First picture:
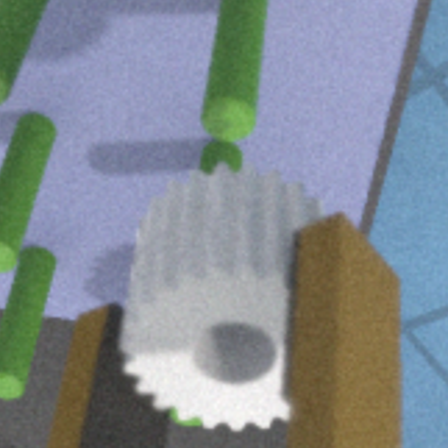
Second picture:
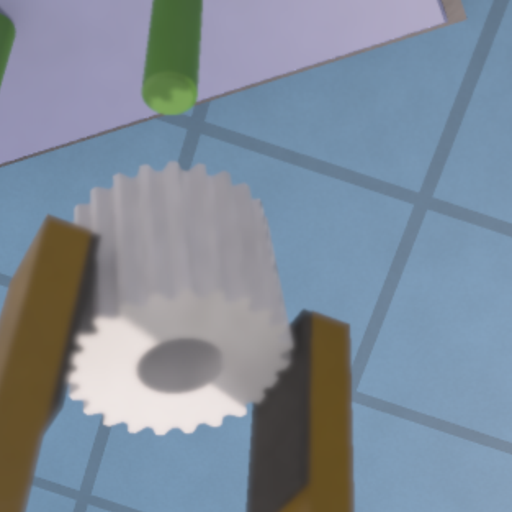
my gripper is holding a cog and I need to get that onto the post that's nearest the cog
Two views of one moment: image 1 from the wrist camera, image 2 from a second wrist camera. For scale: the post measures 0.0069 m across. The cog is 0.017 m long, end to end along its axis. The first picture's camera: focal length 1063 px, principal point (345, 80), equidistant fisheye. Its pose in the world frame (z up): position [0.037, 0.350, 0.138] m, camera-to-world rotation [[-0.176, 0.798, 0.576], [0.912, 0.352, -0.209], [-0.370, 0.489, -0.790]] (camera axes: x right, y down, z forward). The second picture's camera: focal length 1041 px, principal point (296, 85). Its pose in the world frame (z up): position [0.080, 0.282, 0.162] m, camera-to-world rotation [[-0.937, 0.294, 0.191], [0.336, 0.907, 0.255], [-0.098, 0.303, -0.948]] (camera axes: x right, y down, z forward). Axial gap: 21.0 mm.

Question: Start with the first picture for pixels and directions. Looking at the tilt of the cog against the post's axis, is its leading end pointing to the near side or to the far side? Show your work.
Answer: Leading end at (237, 245)
10 mm back along its center line: (235, 306)
If it were straight, that would be at (230, 314)
The difference has a component of 8.0 px to the near side
At about 6.44 px/mm, that's 8.0 / 6.44 = 1.2 mm
Its tail end leans asin(1.2 / 10) = 7° that way, so its leading end points to the far side
So: far side
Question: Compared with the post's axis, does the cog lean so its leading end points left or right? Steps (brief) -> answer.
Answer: Leading end at (237, 245)
10 mm back along its center line: (235, 306)
If it were straight, that would be at (230, 314)
The difference has a component of 3.9 px right
At about 9.8 px/mm, that's 3.9 / 9.8 = 0.4 mm
Its tail end leans asin(0.4 / 10) = 2° that way, so its leading end points left
So: left
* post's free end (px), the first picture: (227, 122)
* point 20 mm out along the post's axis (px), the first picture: (213, 235)
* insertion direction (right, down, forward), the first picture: [0.00, -0.59, 0.81]
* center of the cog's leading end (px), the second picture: (167, 237)
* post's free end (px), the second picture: (169, 96)
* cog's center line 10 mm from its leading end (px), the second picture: (174, 308)
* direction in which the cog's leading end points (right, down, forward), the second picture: [-0.17, -0.61, 0.78]
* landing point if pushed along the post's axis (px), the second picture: (177, 112)
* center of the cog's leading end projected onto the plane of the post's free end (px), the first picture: (249, 126)
